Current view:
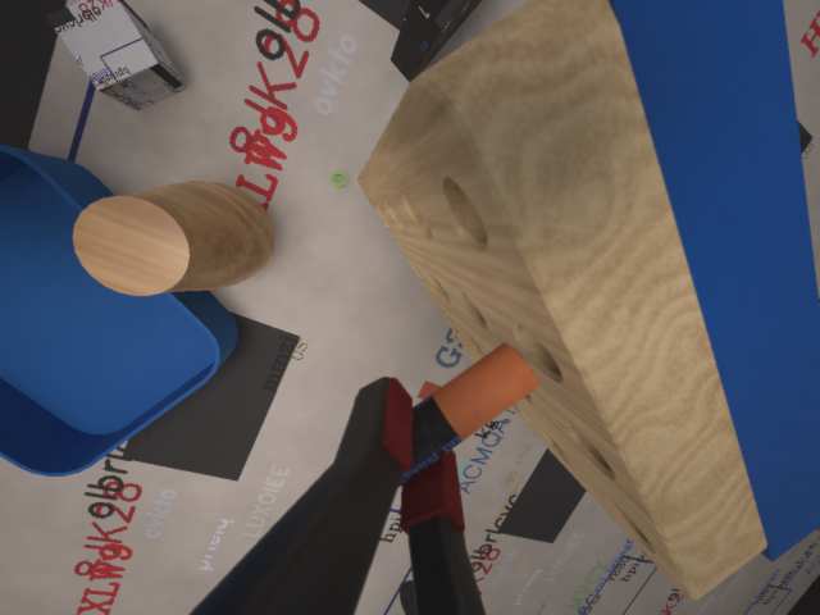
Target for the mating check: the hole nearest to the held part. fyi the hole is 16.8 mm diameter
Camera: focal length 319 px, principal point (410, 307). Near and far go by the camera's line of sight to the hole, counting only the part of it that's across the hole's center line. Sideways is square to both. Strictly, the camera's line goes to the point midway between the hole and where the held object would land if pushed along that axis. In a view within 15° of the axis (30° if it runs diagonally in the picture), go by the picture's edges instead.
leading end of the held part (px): (521, 363)
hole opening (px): (535, 352)
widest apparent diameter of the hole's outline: 66 px
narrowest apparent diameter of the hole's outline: 16 px
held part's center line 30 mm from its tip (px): (430, 428)
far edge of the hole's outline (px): (529, 356)
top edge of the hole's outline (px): (514, 327)
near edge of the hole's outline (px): (542, 347)
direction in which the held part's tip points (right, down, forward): [0.82, -0.57, 0.03]
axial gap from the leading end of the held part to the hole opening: 5 mm
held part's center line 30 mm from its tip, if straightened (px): (430, 428)
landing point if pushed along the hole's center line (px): (535, 353)
